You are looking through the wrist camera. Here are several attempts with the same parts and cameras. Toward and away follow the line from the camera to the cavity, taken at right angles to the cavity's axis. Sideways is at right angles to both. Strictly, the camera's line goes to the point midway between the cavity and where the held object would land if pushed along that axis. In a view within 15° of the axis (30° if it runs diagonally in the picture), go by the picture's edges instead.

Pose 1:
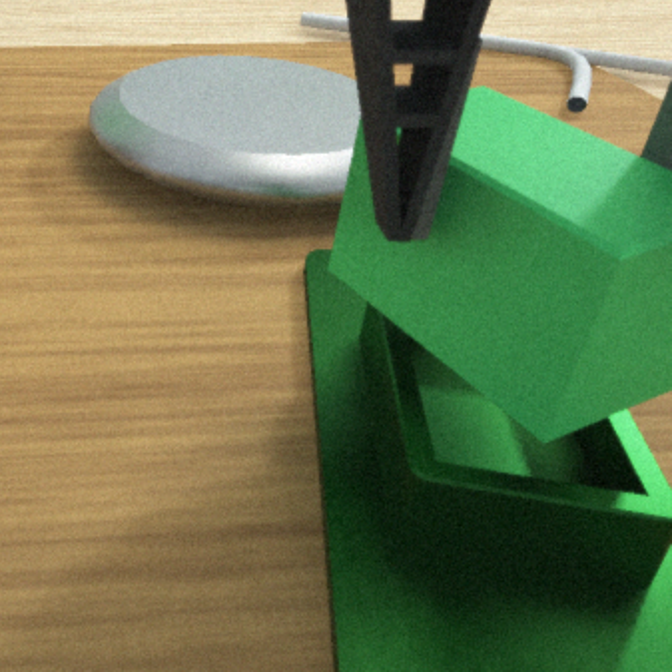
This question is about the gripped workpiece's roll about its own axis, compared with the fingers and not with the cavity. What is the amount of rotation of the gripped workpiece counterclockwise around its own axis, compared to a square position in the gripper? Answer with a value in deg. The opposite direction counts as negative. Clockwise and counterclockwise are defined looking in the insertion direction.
+23
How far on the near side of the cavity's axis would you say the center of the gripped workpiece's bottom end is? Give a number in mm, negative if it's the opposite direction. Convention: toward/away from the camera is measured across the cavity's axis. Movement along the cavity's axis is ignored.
-1
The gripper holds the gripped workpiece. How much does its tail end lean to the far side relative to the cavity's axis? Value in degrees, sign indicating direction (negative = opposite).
-3
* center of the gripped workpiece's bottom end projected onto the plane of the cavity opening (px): x=472, y=359

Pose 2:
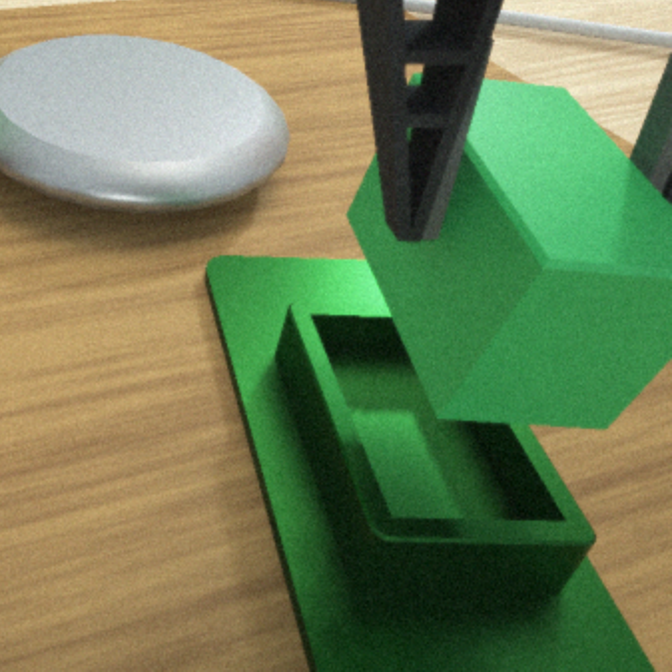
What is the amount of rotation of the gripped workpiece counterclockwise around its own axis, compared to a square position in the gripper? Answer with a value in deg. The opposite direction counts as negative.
+1
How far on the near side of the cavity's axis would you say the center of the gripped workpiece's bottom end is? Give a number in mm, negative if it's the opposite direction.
-3
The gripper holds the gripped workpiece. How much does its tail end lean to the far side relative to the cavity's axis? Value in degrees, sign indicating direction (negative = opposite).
-2
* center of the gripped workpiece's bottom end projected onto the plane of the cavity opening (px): x=424, y=392

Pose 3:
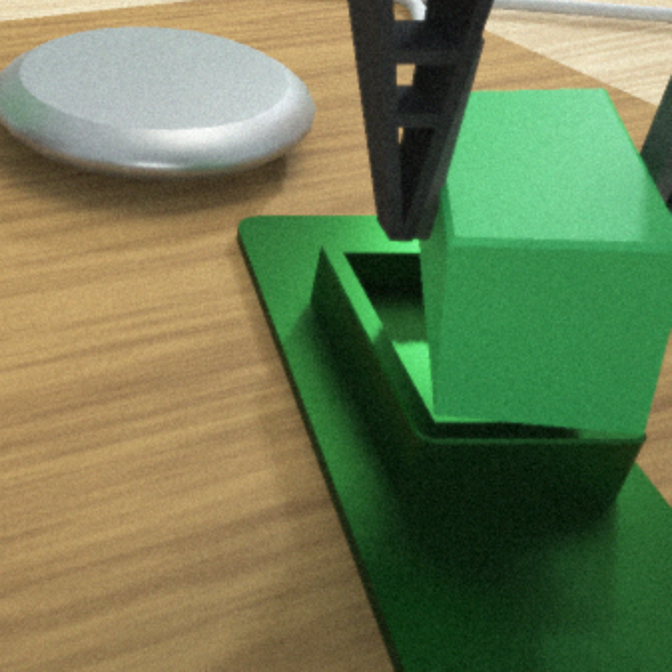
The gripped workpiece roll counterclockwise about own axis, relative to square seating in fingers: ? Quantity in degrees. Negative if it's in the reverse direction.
-18
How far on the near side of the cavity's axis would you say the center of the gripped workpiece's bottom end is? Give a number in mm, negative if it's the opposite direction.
+4
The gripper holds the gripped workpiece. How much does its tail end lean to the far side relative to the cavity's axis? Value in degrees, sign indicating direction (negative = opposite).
-6
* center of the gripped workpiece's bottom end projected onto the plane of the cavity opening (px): x=502, y=356

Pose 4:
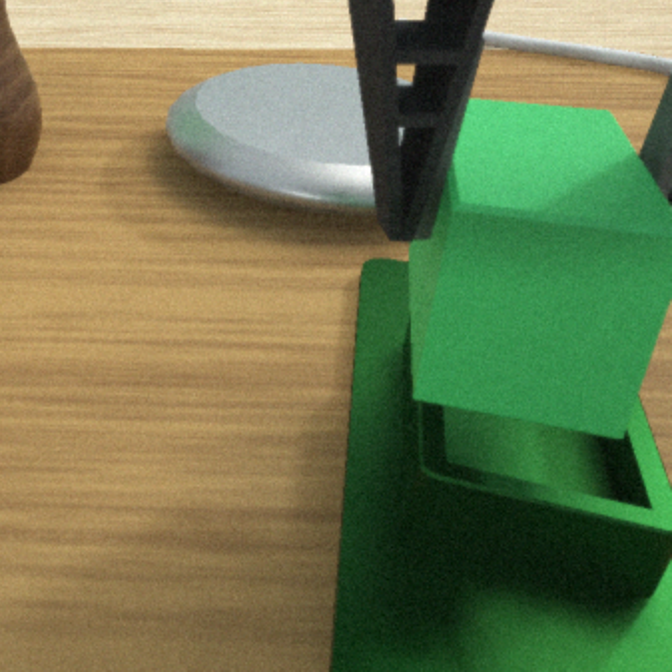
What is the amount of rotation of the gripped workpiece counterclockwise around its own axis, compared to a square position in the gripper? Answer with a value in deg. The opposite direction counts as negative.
-20
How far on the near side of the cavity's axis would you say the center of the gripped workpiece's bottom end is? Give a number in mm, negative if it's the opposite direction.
+6
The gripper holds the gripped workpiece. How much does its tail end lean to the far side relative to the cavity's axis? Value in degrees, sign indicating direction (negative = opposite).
+2
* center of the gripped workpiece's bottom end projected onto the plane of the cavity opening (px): x=478, y=395

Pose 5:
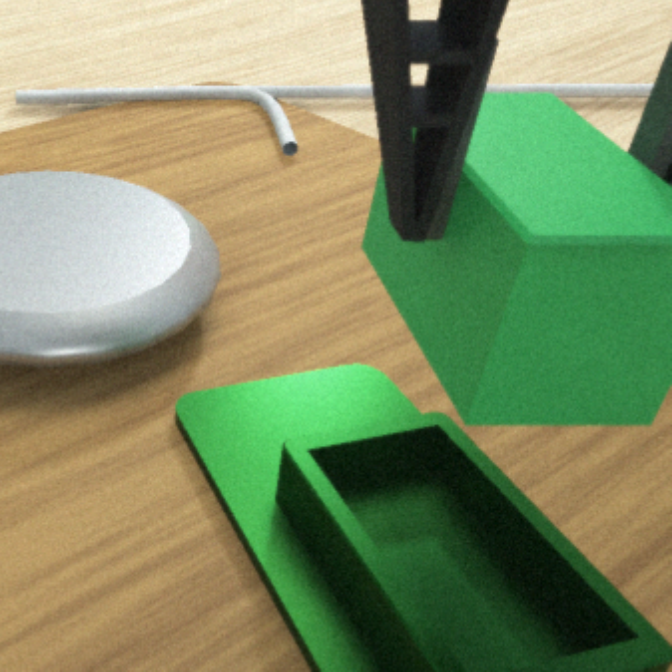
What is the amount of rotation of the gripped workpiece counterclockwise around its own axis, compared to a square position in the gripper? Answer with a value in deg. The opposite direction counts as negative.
0
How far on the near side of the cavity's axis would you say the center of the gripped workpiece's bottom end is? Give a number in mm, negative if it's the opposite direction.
-13
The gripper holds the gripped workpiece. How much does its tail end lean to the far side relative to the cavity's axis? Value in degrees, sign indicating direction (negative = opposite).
-2
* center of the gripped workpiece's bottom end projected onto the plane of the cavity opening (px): x=449, y=466

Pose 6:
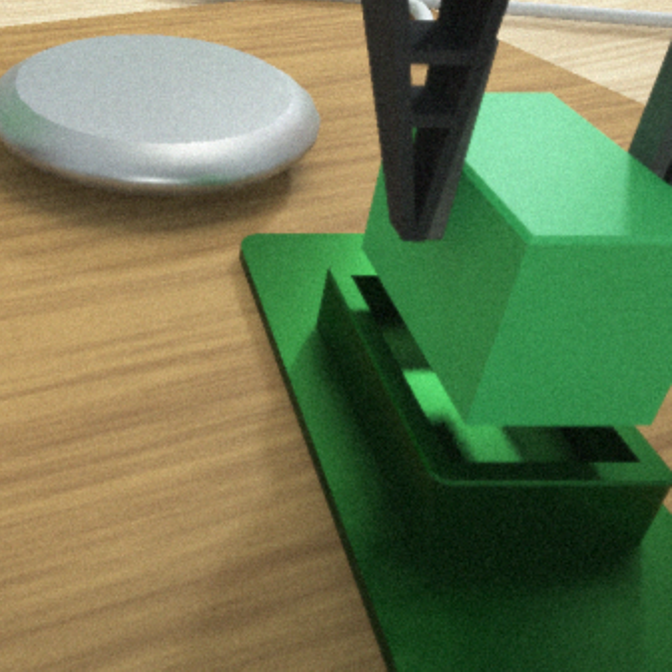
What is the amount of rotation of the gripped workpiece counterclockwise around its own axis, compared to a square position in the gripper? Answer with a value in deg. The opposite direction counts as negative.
0
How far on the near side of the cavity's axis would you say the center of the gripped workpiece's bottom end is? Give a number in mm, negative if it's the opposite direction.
0
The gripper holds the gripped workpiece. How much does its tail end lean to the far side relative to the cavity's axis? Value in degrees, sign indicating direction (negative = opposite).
0
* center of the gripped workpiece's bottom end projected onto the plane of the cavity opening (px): x=475, y=355

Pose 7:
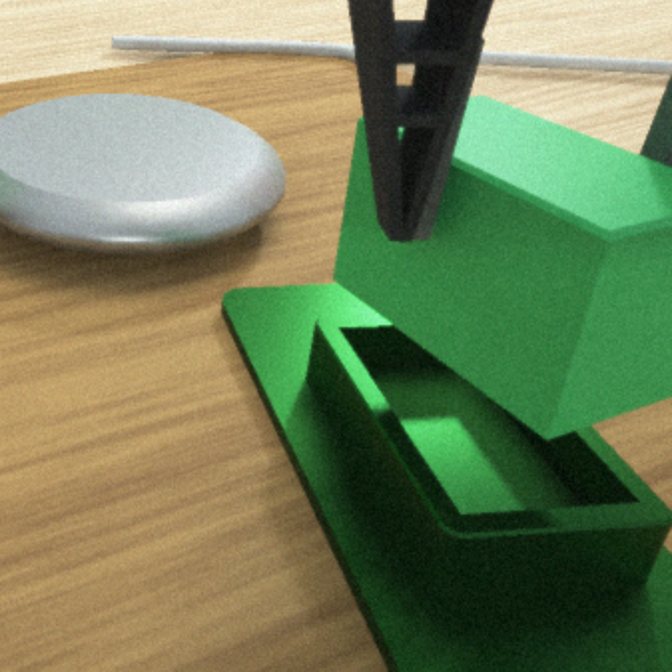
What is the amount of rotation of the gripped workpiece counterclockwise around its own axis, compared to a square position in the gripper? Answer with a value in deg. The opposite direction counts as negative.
+21
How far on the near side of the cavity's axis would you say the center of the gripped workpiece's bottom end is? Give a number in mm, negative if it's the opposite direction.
0
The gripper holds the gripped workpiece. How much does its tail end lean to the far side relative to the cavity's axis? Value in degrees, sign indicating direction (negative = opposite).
+1
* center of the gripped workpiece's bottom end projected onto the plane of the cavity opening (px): x=468, y=403

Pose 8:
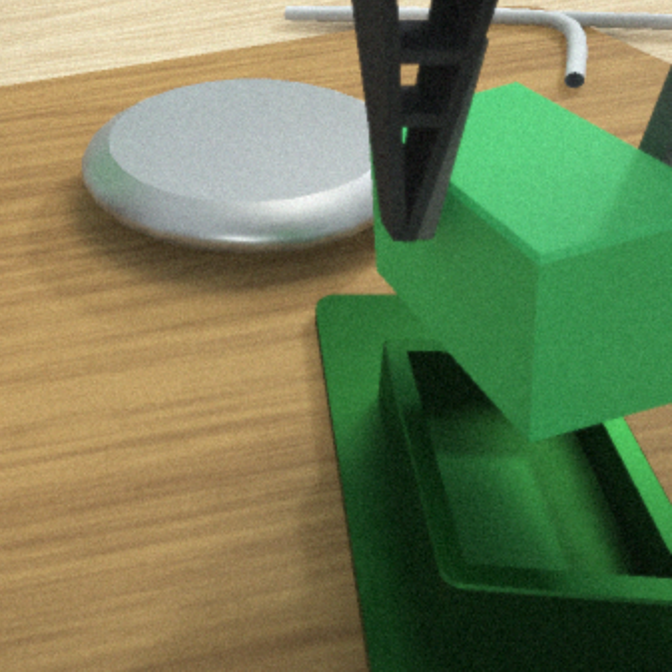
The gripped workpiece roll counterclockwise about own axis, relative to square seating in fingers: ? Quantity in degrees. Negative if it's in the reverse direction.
+7
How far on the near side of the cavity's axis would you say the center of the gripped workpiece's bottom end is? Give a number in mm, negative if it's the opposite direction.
-9
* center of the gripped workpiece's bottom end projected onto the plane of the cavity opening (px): x=504, y=399
